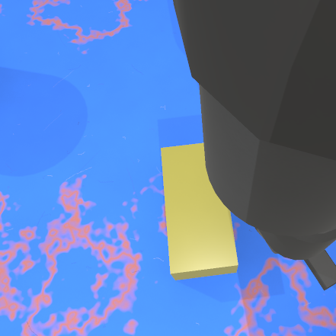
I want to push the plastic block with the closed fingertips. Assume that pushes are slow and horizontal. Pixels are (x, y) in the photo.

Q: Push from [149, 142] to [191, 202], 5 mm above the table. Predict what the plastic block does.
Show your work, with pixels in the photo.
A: In the photo, it goes mostly down.
The center of mass is at [198, 209].
The push's line passes through the center of mass.
Pushing down, through the center of mass, slides it with almost no turn.
Answer: It slides along with almost no turn.
